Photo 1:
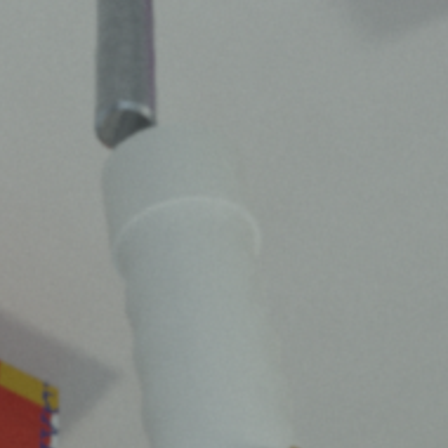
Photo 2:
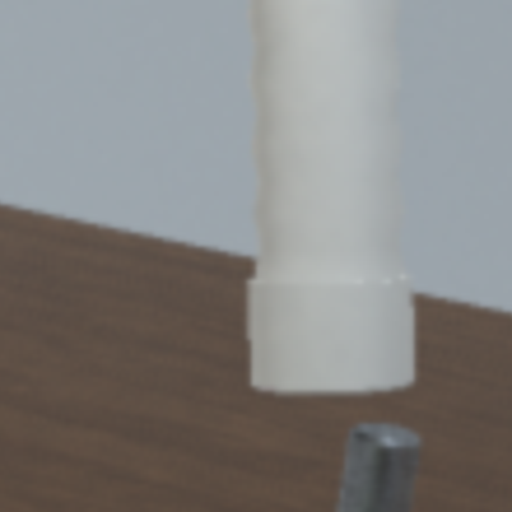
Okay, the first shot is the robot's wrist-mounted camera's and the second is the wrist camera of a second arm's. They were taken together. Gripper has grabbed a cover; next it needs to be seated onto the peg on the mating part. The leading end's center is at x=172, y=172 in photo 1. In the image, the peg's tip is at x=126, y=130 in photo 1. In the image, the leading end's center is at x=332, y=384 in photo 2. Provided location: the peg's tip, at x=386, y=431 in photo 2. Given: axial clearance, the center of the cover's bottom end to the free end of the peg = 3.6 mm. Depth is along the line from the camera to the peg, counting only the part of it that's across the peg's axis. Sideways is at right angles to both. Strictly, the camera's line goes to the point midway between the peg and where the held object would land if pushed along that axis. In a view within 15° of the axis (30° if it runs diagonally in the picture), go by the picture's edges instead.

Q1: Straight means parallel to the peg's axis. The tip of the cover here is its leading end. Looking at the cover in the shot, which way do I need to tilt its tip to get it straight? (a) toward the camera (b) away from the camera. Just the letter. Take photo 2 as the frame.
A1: b
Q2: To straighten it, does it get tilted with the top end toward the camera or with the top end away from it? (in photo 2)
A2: Top toward
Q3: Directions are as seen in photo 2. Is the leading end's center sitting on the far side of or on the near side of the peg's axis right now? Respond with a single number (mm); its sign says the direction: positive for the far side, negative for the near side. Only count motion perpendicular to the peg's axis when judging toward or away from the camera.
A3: 0.9
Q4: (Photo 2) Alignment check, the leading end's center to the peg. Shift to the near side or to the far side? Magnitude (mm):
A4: 0.9 mm to the near side
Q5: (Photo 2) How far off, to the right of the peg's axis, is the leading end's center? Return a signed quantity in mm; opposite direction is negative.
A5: -5.4
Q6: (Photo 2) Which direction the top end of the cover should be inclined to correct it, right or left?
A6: It should be inclined to the right.
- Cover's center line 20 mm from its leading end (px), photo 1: x=200, y=324
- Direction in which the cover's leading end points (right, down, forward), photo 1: [-0.12, -0.66, 0.74]
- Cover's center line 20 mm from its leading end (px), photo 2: x=327, y=178
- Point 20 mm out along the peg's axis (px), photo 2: x=416, y=228
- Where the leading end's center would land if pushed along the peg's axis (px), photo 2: x=327, y=420
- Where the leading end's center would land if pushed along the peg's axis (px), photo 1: x=171, y=151
